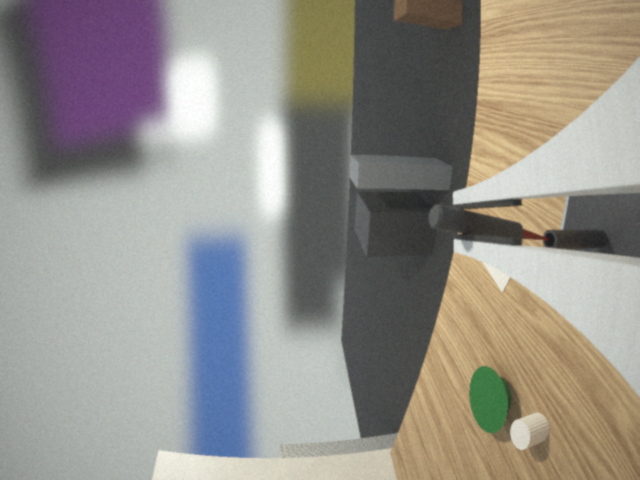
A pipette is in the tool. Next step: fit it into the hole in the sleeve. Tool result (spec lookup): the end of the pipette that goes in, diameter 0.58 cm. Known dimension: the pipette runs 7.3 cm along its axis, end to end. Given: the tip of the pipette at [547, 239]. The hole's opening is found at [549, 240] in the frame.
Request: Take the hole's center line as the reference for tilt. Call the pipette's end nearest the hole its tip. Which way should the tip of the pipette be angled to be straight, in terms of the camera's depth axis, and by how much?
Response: Toward the camera, 6.5°
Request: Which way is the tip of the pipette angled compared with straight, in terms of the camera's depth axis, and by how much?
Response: Away from the camera, 6.5°
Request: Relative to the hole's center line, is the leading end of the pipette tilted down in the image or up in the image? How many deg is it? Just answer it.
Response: down, 7.9°
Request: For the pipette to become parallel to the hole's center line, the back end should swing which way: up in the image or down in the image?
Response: down
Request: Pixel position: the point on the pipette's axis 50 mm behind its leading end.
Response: [478, 224]
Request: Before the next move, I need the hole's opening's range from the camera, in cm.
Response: 17.4 cm
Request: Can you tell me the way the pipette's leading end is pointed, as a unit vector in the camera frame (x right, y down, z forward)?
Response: [0.97, 0.11, 0.21]
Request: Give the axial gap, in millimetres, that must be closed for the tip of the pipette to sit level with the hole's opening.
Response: 1.9 mm
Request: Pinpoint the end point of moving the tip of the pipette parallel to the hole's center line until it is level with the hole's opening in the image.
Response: [550, 239]
